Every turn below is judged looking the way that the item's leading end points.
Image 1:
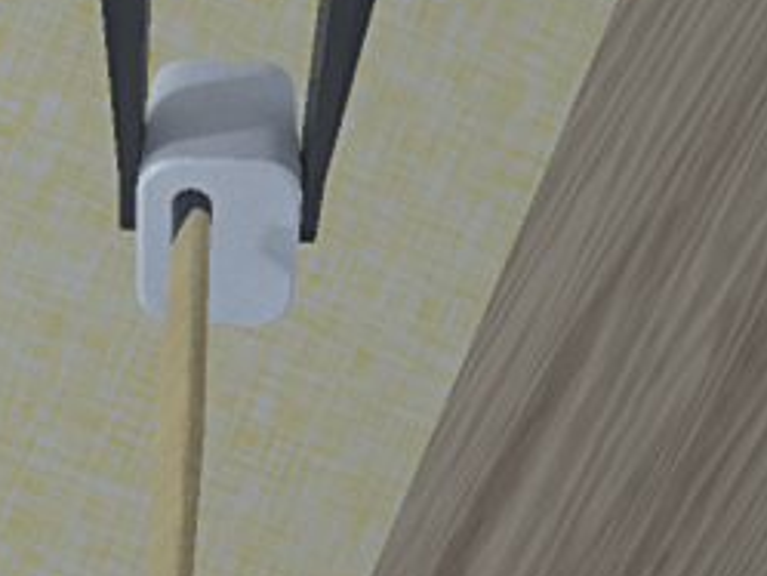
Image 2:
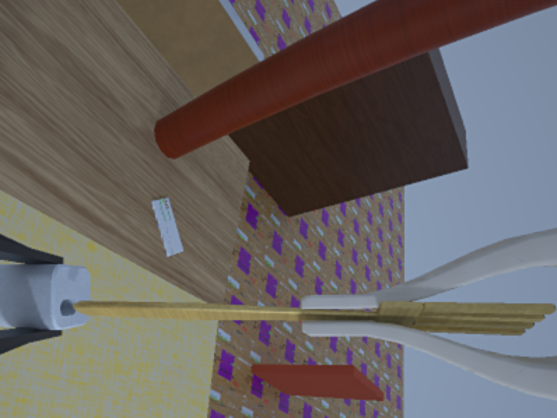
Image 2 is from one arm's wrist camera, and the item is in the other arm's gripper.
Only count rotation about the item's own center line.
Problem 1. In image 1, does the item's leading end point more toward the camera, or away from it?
away
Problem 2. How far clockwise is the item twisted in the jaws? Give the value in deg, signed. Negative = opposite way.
26.8
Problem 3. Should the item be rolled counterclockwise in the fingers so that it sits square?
yes
